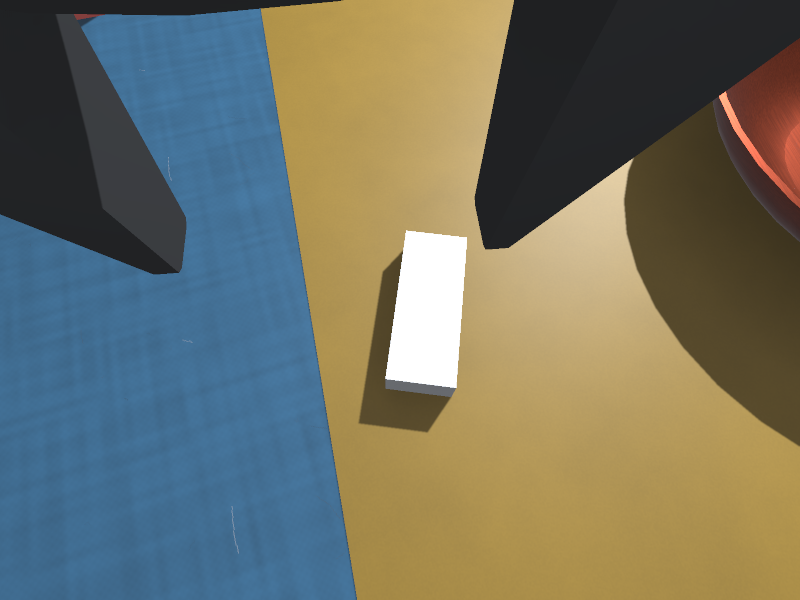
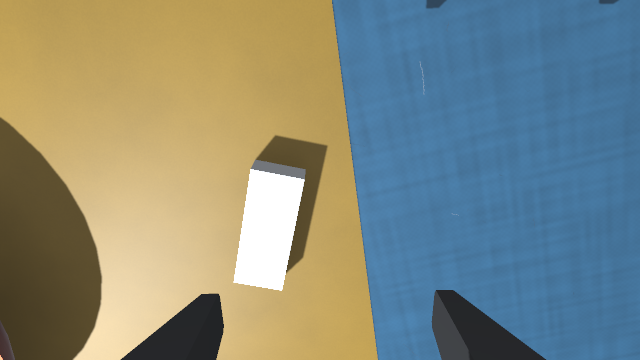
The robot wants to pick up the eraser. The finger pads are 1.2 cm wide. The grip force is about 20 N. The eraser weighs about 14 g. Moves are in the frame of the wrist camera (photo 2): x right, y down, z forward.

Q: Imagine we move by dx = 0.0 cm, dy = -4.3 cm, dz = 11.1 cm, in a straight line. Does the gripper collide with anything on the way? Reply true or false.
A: true

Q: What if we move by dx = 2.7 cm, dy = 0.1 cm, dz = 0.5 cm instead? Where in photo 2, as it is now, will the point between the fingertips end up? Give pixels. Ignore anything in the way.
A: [423, 307]

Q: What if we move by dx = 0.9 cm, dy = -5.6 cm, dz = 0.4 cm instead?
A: [359, 104]

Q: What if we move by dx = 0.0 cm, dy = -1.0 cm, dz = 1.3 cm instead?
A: [326, 260]
